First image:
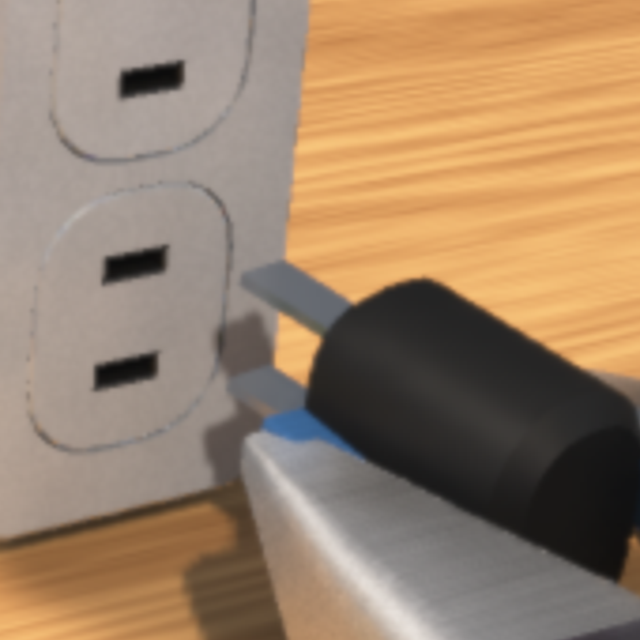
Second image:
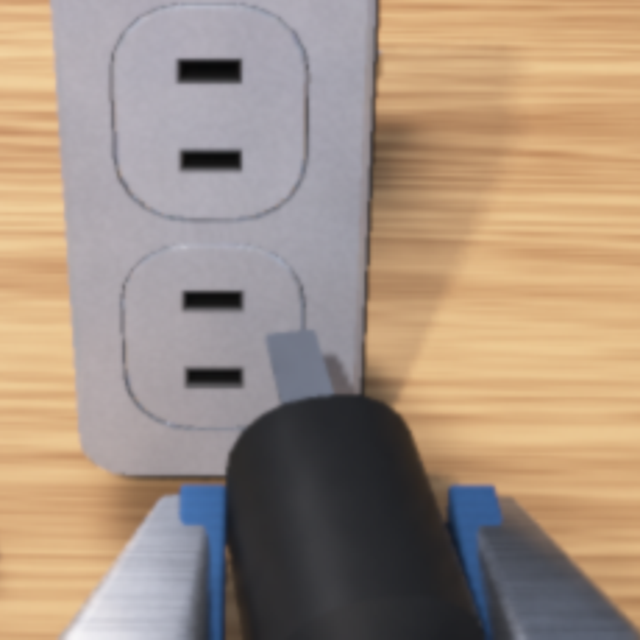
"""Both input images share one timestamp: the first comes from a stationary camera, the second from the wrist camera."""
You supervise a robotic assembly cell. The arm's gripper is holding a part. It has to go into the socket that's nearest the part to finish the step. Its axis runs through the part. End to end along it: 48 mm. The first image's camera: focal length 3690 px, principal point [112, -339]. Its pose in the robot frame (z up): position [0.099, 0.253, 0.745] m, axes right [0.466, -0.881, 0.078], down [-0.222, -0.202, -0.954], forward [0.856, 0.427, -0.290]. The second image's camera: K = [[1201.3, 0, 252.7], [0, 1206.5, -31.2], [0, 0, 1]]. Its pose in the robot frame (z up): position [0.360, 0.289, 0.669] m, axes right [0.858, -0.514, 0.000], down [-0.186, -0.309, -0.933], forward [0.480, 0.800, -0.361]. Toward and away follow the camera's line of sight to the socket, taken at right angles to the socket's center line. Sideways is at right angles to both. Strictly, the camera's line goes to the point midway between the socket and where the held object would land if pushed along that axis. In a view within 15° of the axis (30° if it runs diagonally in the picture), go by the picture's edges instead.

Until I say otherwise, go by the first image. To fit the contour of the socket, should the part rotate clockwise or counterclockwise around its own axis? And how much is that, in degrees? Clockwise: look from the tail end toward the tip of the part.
0 deg
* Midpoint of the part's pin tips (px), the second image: [289, 373]
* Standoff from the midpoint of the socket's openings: 8.5 mm
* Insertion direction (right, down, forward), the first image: [-0.52, -0.29, 0.81]
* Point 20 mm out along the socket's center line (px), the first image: [231, 401]
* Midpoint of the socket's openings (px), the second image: [213, 340]
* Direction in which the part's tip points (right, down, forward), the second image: [-0.15, -0.39, 0.91]
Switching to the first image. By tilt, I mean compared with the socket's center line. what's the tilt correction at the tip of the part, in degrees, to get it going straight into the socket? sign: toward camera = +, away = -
-8°
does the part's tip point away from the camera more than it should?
no
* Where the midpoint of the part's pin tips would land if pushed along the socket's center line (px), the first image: [210, 290]
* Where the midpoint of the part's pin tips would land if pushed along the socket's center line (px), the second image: [287, 331]
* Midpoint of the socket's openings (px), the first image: [130, 318]
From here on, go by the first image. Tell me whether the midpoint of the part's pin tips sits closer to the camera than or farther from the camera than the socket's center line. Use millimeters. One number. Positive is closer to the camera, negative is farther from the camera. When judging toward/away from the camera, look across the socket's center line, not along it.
-6.6
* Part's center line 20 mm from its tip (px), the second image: [320, 495]
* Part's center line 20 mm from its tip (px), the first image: [381, 407]
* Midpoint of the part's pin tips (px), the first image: [253, 323]
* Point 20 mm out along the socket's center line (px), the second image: [208, 447]
